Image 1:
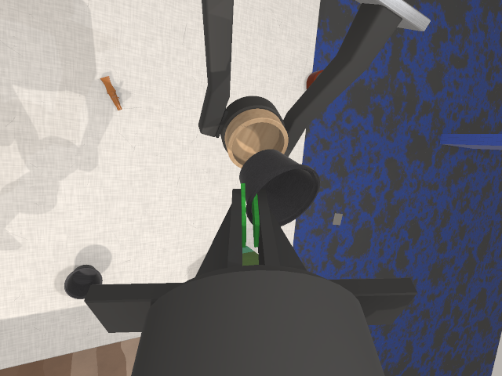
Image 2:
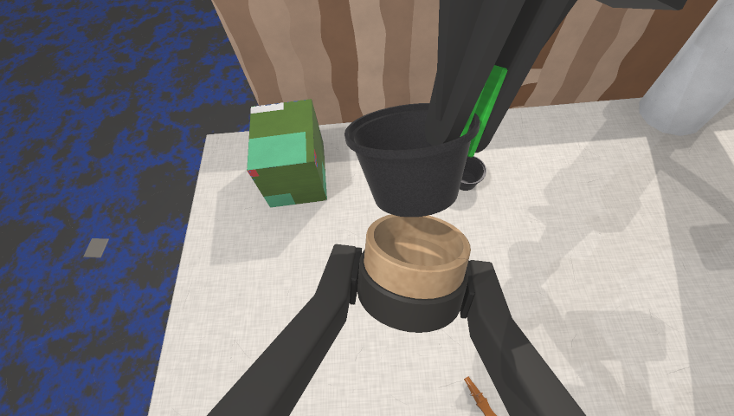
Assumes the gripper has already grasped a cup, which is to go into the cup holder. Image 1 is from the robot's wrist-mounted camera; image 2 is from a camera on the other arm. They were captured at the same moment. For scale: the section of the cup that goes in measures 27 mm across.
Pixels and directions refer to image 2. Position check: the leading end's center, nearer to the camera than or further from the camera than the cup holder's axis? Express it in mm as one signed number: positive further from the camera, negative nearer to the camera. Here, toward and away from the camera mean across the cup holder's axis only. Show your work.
Image 2: leading end at [415, 193], cup holder at [418, 238]
Image 1: leading end at [262, 170], cup holder at [258, 146]
Let g be the gap along the axis, d the offset away from image 2's camera, and s the offset to the right in image 2
s ≈ -3.2 mm
In image 2 it looks 13.9 mm out along the axis: 0.84 g + 0.54 d + 0.01 s = 13.9
In image 1 it looks -2.9 mm across the axis (right is positive): -0.78 d - 0.63 s = -2.9
Solving: g = 12.5 mm, d = 6.3 mm
Final answer: 6.3
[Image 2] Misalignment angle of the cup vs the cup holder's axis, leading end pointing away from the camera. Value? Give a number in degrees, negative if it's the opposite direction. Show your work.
Leading end at [415, 193]
20 mm back along its center line: [411, 136]
If it were straight, that would be at [424, 134]
The difference has a component of 1.9 px nearer to the camera
At about 0.99 px/mm, that's 1.9 / 0.99 = 1.9 mm
Its back end leans asin(1.9 / 20) = 5° that way, so its leading end points further from the camera
Final answer: 5
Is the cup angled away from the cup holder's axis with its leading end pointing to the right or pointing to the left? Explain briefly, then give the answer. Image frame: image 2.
Leading end at [415, 193]
20 mm back along its center line: [411, 136]
If it were straight, that would be at [424, 134]
The difference has a component of 13.3 px to the left
At about 3.37 px/mm, that's 13.3 / 3.37 = 3.9 mm
Its back end leans asin(3.9 / 20) = 11° that way, so its leading end points to the right
Final answer: Right
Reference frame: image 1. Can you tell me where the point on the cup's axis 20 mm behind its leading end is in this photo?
[281, 195]
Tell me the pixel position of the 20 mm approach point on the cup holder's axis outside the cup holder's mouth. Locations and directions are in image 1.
[267, 168]
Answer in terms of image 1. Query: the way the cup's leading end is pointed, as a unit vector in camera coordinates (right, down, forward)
[-0.42, -0.63, 0.66]
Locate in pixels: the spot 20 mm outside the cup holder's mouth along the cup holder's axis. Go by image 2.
[427, 182]
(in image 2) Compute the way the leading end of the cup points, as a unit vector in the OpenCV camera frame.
[0.14, 0.84, 0.53]
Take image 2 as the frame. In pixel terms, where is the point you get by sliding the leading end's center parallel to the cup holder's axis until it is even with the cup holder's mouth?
[410, 226]
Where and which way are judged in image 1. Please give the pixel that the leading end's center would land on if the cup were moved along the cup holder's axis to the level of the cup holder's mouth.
[257, 157]
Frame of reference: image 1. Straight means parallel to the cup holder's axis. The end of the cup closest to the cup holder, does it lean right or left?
It leans left.
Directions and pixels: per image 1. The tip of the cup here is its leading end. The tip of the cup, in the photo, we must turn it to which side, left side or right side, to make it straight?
right
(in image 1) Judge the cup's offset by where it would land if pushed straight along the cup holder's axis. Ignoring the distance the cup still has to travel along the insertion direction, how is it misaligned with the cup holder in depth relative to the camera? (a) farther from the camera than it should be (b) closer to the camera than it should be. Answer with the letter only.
a
